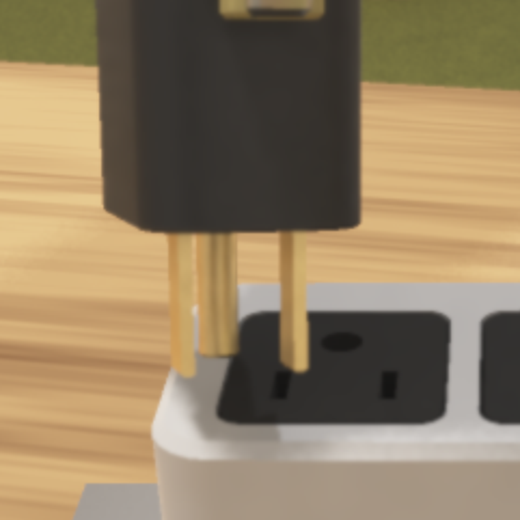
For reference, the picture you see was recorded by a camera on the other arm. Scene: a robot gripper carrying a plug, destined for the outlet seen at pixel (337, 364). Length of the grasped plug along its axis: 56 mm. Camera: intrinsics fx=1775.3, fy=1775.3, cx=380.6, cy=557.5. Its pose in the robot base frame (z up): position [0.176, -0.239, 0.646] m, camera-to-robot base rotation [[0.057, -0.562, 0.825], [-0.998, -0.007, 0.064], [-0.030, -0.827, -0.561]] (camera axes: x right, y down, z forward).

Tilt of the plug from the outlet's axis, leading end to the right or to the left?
left

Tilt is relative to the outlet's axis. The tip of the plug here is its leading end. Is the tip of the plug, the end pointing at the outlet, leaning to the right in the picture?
No

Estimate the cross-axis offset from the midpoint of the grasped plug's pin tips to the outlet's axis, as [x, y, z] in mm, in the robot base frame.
[8.7, -11.6, 0.0]

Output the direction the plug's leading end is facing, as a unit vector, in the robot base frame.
[-0.32, 0.01, -0.95]

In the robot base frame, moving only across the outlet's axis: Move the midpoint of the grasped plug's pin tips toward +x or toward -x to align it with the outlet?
+x

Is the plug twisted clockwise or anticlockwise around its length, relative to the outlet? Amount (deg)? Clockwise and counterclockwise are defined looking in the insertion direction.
20° anticlockwise

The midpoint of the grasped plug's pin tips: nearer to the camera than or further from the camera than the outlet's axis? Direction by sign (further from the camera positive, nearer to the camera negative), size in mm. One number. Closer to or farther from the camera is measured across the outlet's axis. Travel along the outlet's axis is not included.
-7.1

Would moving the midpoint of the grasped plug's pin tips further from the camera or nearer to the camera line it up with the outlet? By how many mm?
7.1 mm further

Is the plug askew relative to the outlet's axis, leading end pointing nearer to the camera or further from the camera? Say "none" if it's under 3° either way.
nearer

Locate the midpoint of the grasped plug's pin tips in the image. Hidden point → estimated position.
(229, 363)

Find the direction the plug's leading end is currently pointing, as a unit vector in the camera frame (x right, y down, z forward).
[0.00, 0.96, 0.27]

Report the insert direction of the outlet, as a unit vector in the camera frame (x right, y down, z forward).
[0.03, 0.83, 0.56]

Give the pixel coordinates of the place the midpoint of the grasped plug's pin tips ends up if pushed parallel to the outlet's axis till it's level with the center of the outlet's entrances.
(232, 399)

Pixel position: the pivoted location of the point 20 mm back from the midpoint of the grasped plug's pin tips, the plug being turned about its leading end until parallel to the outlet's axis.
(215, 200)
